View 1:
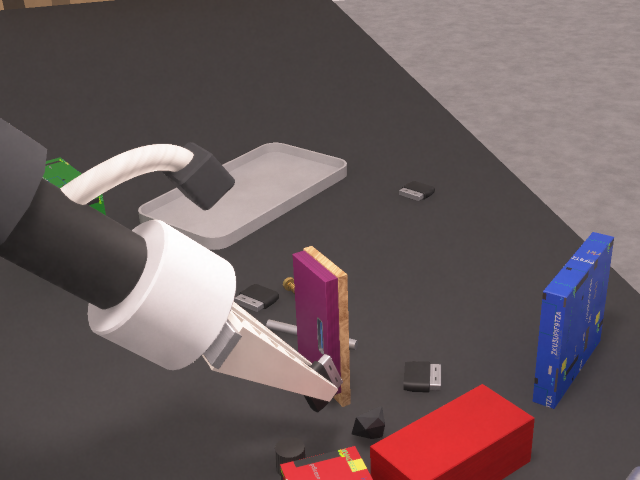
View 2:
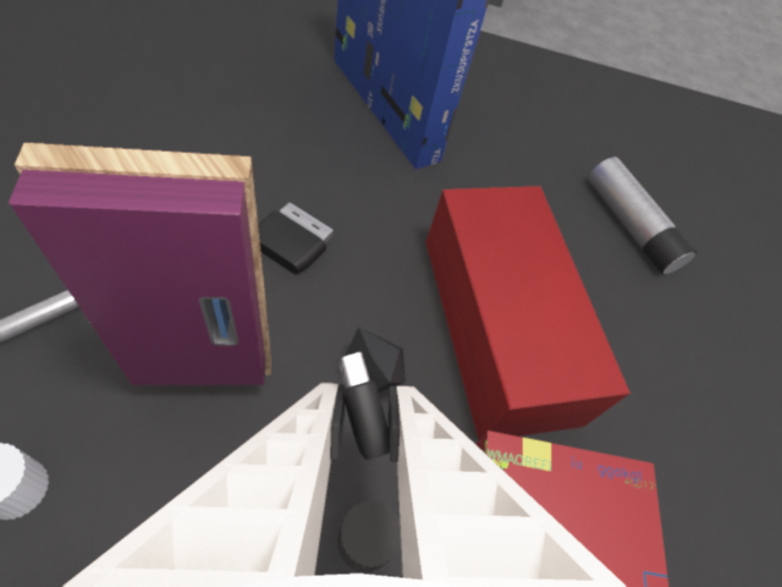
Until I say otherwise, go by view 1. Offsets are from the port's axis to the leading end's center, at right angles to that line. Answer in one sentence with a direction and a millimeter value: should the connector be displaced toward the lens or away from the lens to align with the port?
It should be displaced 28.5 mm away from the lens.
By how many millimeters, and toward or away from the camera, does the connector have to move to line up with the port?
28.5 mm away from the camera.
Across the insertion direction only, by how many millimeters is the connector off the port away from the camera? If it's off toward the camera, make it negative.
-28.5 mm
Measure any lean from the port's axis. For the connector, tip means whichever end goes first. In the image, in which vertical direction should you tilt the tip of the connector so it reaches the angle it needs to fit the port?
Down
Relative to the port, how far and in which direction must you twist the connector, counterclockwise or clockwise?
Twist it 4.9° clockwise.
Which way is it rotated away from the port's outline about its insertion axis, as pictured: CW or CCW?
CCW
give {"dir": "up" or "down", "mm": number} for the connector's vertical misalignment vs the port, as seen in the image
{"dir": "down", "mm": 23.1}
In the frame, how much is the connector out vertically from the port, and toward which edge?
23.1 mm, toward the bottom edge
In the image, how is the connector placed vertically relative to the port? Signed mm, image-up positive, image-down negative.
-23.1 mm
